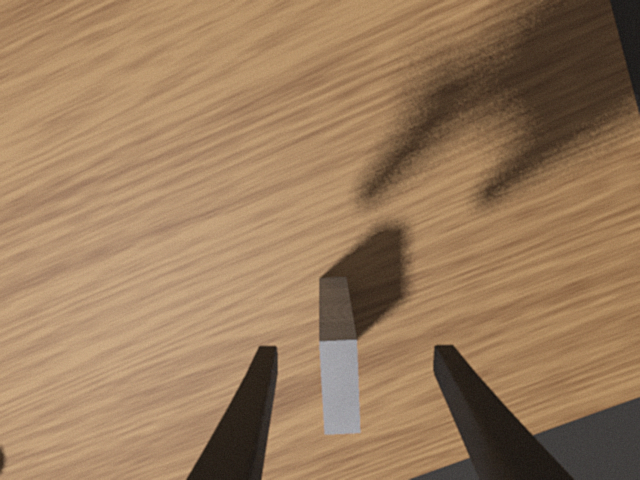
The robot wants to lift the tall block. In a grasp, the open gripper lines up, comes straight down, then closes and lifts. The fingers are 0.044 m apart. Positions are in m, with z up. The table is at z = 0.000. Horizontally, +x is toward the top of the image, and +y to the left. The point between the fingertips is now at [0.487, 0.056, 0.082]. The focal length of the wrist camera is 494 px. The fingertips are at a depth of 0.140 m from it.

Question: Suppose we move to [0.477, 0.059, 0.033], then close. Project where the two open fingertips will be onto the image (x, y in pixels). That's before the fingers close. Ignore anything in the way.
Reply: [280, 320] and [394, 320]

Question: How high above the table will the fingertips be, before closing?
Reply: 0.033 m

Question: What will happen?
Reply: It's held firmly, and lifts cleanly.

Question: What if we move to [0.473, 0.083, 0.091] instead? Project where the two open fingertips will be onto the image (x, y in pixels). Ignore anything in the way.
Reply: [175, 418] and [337, 417]

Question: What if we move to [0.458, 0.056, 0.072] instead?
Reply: [282, 425] and [420, 424]

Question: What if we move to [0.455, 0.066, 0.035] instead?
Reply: [264, 375] and [376, 374]

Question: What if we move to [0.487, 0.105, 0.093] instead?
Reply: [85, 377] and [253, 376]
